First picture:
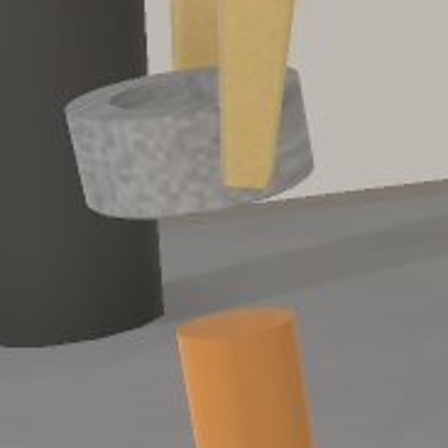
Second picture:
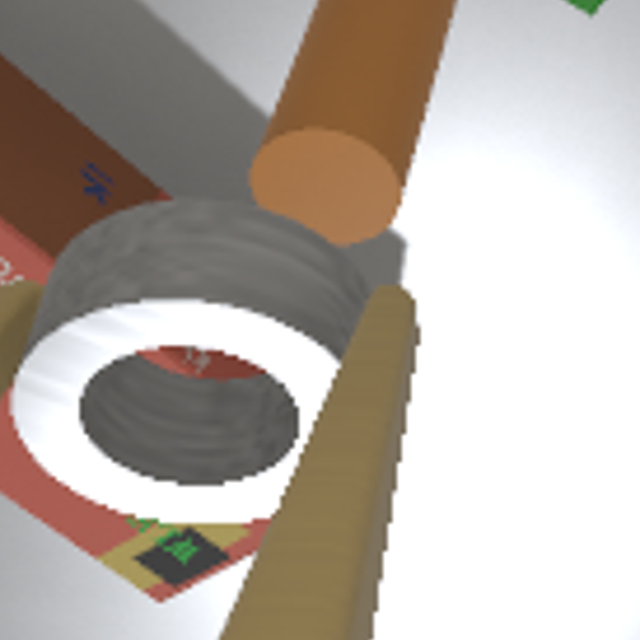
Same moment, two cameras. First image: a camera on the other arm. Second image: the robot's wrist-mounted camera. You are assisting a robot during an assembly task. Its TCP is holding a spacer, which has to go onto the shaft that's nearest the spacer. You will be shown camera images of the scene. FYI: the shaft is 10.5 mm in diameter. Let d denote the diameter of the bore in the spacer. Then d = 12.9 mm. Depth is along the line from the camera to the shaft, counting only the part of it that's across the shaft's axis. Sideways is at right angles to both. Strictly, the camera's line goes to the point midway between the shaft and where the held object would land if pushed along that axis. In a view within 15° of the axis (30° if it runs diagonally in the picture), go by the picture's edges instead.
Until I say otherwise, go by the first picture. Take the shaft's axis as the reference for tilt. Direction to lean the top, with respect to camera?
Away from the camera.

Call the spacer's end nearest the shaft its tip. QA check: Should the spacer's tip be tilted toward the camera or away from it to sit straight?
The tip should be tilted 6.1° toward the camera.

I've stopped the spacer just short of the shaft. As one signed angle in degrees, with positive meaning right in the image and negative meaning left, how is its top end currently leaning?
-2.2°

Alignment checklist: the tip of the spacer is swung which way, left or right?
right

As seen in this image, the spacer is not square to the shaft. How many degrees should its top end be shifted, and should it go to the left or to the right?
2.2 degrees, to the right

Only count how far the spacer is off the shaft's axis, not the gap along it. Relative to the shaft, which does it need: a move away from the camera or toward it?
toward

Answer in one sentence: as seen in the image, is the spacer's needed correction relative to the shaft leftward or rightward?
Its needed correction is rightward.
